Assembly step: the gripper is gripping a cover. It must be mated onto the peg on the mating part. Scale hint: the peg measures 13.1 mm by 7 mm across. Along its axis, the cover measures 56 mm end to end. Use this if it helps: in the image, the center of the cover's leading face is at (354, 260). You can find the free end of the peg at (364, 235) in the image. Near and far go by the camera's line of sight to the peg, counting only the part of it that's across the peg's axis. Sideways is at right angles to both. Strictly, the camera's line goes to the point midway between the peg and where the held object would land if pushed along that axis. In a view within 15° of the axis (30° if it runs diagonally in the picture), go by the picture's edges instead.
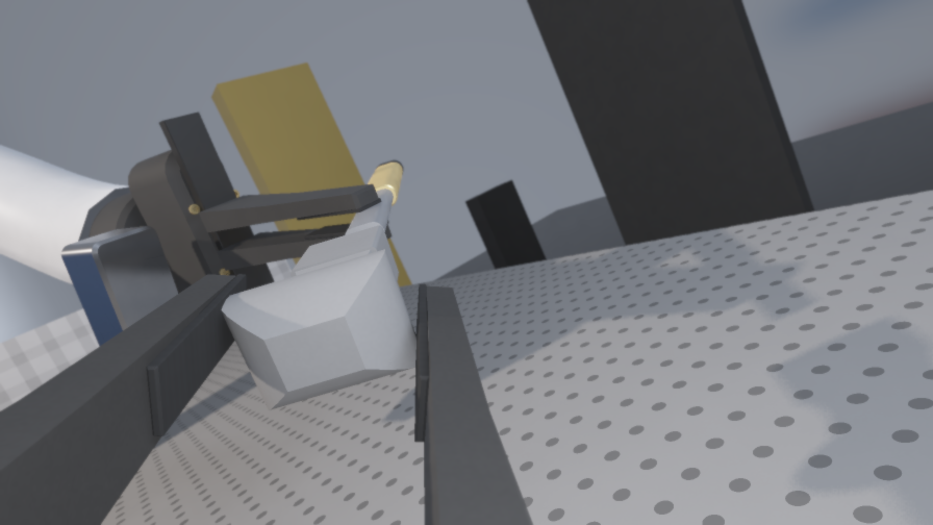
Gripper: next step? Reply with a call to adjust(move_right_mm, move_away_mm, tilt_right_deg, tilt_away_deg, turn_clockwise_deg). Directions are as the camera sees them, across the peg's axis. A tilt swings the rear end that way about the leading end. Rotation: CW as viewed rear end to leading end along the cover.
adjust(0.2, -0.8, 0, -1, -1)

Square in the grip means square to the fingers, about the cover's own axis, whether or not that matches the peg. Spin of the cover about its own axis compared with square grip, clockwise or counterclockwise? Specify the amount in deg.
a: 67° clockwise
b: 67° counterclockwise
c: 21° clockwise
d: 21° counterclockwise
d
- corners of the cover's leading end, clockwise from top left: (307, 246), (381, 224), (399, 274), (327, 296)
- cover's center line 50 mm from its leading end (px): (321, 340)
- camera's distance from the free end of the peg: 17.9 cm
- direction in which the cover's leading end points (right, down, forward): [-0.07, -0.31, 0.95]
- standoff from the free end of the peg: 25.8 mm
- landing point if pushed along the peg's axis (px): (363, 237)
